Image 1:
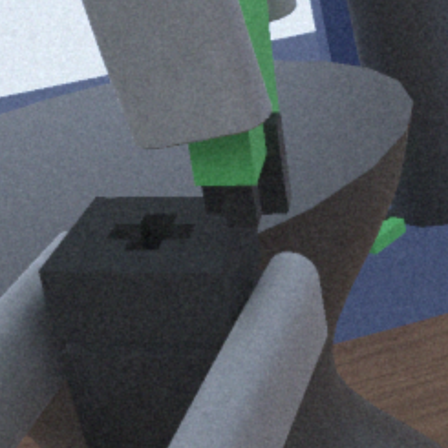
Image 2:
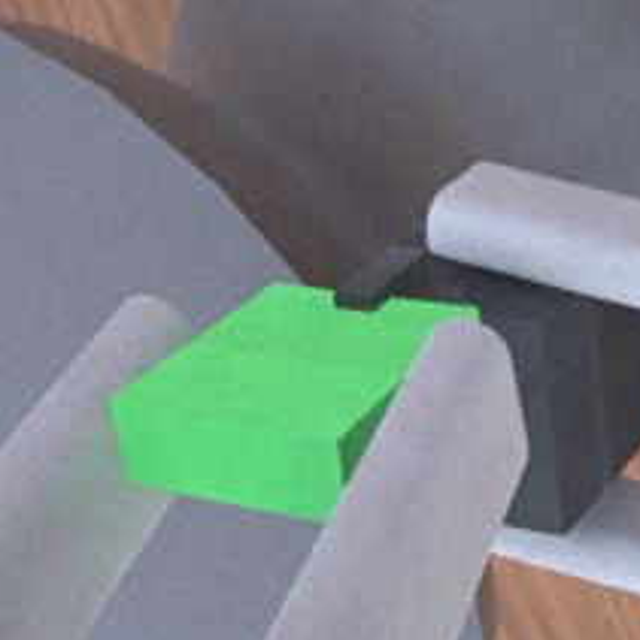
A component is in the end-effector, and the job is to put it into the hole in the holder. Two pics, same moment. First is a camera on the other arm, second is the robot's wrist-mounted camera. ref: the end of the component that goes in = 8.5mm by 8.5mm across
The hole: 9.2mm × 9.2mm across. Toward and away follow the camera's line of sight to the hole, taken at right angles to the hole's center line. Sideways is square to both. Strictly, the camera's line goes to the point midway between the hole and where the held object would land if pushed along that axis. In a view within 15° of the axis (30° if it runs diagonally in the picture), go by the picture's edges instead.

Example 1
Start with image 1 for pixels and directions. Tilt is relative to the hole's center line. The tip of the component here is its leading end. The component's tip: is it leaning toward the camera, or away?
away
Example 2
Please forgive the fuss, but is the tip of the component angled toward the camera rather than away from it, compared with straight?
No
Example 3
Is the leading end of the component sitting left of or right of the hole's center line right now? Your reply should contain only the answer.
right
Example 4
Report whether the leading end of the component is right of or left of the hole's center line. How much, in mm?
11 mm right
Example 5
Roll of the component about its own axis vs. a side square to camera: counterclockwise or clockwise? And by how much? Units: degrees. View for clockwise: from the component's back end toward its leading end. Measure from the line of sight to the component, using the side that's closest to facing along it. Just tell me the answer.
13° clockwise
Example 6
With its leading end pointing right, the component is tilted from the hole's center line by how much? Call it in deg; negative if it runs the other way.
2
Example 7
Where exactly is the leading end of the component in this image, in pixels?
(249, 208)
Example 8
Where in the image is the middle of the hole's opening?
(151, 231)
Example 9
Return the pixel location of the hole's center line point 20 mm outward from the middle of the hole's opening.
(123, 45)
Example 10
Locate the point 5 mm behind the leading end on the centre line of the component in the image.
(242, 164)
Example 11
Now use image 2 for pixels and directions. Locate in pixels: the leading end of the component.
(417, 298)
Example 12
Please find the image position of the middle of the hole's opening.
(445, 414)
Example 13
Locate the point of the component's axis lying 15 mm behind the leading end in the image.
(325, 377)
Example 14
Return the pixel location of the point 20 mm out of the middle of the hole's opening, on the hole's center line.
(309, 529)
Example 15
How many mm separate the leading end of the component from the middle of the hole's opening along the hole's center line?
3 mm
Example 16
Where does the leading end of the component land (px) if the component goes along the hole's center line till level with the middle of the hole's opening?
(435, 286)
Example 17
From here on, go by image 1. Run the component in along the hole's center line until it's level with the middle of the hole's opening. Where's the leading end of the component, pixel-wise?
(253, 232)
